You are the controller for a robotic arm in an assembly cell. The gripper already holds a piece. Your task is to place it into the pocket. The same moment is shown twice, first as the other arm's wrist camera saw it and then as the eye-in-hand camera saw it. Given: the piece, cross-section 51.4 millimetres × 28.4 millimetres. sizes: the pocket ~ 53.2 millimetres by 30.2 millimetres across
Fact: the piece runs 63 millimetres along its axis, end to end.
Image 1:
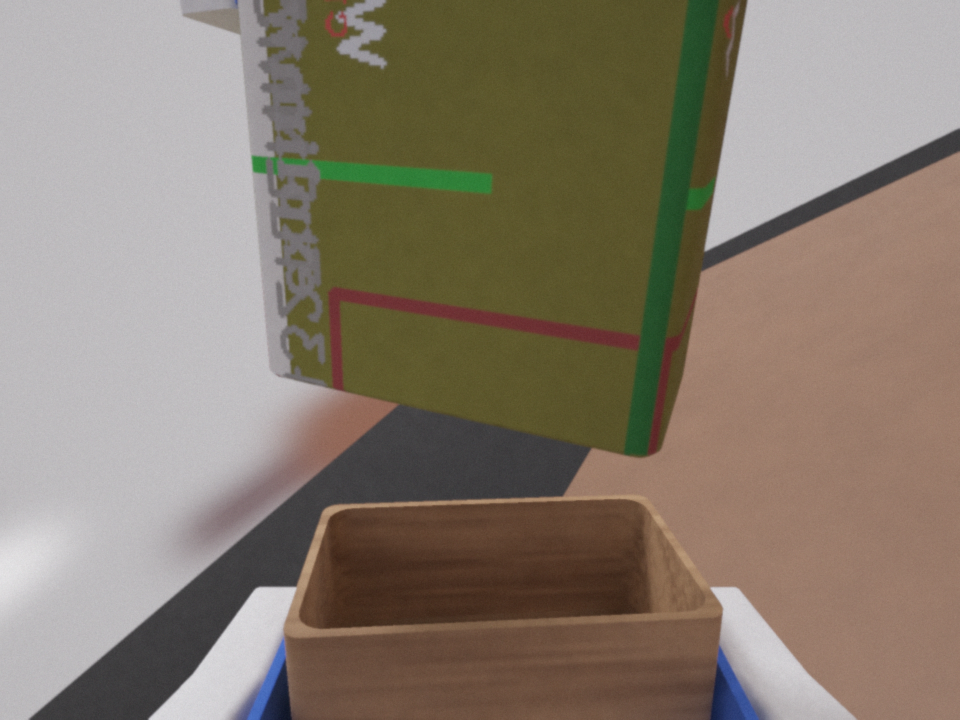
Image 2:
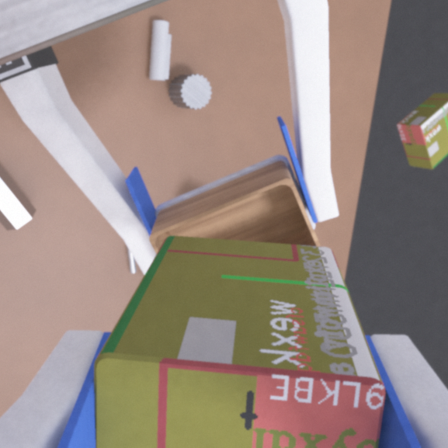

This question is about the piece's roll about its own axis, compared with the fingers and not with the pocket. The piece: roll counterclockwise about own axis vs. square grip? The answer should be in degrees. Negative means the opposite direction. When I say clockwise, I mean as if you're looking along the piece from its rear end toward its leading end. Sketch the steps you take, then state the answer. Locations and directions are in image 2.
Across its leading end, its midline runs from (165, 277) to (327, 290)
Square in the fingers, that would run from (165, 280) to (328, 287)
So it's rolled about 2° clockwise
Answer: -2

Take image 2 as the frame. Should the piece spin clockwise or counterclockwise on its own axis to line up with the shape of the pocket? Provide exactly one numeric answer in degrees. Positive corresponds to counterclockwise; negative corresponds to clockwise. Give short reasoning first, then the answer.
Across its leading end, its midline runs from (165, 277) to (327, 290)
Matched to the pocket, that would run from (172, 311) to (322, 255)
So it's rolled about 27° clockwise
Answer: 27

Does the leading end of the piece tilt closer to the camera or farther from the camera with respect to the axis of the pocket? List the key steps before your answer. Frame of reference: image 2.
If it were straight, the piece would be seen about 30° from end-on
It's seen about 25° from end-on
Its rear end leans 30 - 25 = 5° closer to the camera, so its leading end points farther from the camera
Answer: farther

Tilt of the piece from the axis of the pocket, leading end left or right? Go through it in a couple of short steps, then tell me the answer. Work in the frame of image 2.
Leading end at (245, 284)
50 mm back along its center line: (236, 390)
If it were straight, that would be at (254, 407)
The difference has a component of 16.5 px left
At about 4.84 px/mm, that's 16.5 / 4.84 = 3.4 mm
Its rear end leans asin(3.4 / 50) = 4° that way, so its leading end points right
Answer: right

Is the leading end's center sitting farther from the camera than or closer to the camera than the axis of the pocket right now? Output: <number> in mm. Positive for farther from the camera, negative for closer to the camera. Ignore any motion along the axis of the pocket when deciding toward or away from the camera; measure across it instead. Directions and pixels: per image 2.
-0.1
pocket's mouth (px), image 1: (497, 552)
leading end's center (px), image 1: (480, 374)
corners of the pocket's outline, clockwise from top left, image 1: (331, 508), (640, 498), (715, 610), (292, 630)
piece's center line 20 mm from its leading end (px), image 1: (487, 228)
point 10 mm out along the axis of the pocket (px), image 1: (497, 491)
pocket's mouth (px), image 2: (236, 245)
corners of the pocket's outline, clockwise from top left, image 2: (151, 237), (288, 181), (319, 253), (187, 305)
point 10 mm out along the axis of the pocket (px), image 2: (236, 258)
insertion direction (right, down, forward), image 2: [0.01, -0.28, 0.96]
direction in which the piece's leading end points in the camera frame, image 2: [0.08, -0.20, 0.98]
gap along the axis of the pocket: 27.4 mm
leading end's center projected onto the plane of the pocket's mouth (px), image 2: (242, 245)
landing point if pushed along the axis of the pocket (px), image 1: (480, 550)

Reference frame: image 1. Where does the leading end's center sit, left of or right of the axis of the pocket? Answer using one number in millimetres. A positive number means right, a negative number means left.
-2.4
